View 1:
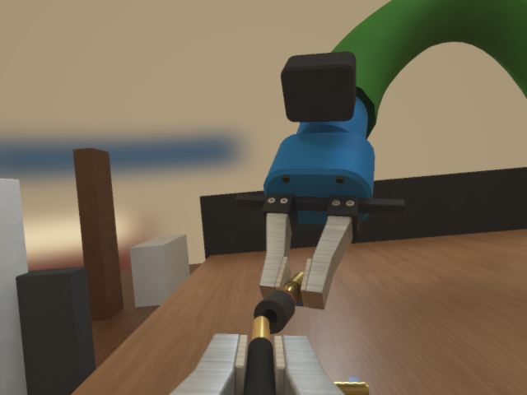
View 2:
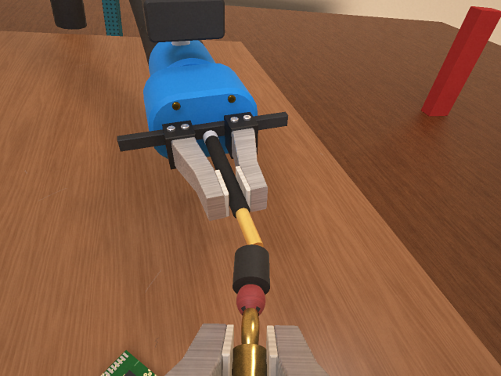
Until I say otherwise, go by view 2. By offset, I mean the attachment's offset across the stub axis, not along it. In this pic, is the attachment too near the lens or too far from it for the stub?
Too near
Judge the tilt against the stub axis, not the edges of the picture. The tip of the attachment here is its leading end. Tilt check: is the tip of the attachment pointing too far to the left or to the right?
right
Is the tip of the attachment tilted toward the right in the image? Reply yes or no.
yes
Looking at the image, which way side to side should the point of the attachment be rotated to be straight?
Left
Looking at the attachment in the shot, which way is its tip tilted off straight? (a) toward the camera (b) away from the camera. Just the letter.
b
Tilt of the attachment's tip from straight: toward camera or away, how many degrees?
Away, 4.8°
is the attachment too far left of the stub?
yes
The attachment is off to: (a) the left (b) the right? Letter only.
a
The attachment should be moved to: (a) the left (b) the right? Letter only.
b
